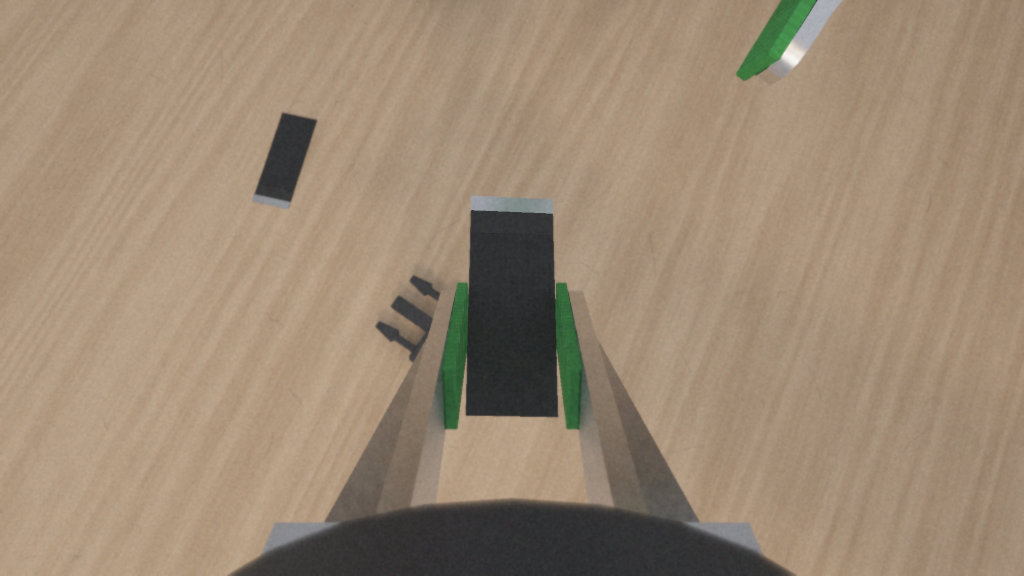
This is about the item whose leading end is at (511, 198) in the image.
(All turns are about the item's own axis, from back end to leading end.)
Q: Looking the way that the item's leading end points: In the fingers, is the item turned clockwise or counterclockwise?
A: Clockwise
